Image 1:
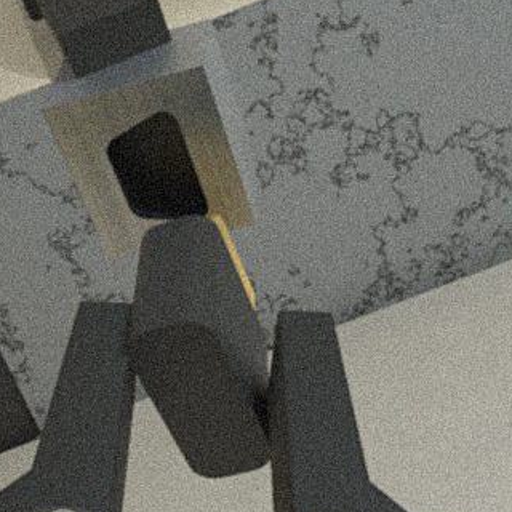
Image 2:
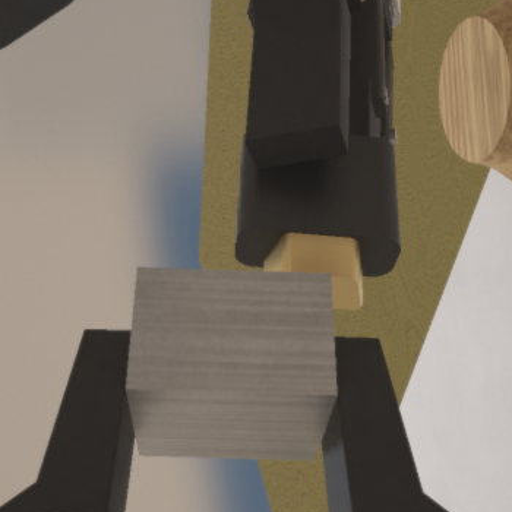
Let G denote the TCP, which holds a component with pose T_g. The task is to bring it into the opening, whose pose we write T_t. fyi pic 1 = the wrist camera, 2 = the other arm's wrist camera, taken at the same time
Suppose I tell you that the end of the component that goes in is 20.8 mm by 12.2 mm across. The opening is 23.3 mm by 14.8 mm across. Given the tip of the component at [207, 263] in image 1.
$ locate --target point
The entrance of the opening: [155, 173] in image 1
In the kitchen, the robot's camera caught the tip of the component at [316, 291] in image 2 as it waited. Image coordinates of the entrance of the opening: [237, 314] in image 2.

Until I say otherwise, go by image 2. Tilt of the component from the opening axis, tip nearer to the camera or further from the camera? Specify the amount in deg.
nearer, 1°
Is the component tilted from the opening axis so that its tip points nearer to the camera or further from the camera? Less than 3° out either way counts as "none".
none
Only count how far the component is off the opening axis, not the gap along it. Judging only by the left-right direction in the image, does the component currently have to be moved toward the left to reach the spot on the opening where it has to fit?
Yes
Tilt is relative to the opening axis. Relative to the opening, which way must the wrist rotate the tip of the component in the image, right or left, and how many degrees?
Right, 2 degrees
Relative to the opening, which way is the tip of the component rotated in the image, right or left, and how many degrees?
Left, 2 degrees
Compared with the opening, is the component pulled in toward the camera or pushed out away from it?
Pushed out
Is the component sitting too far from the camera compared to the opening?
Yes
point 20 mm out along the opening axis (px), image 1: [143, 232]
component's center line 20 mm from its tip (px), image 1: [205, 334]
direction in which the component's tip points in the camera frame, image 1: [-0.01, -0.61, 0.79]
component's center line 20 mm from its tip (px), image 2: [316, 212]
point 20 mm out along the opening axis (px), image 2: [238, 228]
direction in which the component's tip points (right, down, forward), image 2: [-0.05, 0.85, -0.52]
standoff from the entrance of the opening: 9 mm
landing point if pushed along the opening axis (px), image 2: [318, 331]
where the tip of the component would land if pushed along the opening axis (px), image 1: [210, 236]
